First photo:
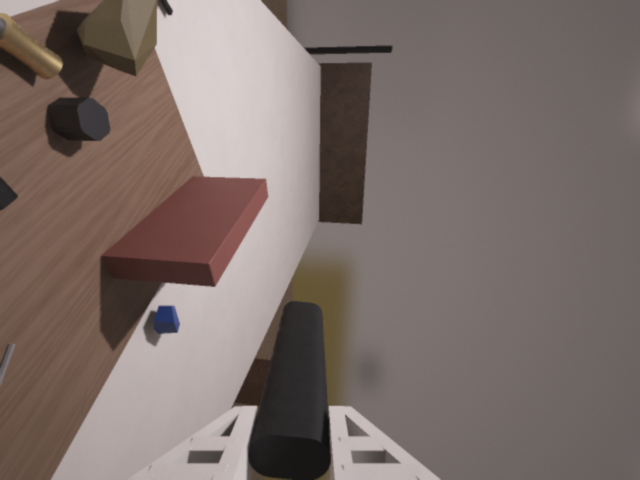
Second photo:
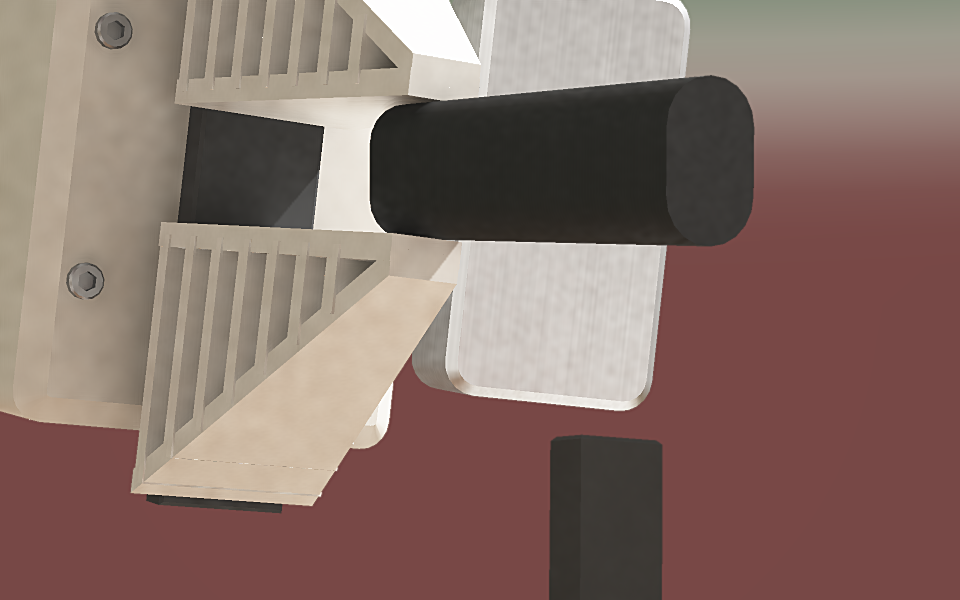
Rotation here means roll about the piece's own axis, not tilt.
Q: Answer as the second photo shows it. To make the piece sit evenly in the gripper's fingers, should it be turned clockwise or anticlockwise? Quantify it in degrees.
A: 6.7° clockwise
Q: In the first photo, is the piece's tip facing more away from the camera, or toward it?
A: away
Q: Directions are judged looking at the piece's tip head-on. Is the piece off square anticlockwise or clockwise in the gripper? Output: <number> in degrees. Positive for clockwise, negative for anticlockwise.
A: -6.7
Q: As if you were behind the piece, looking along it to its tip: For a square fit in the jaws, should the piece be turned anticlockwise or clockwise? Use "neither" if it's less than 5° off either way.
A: anticlockwise
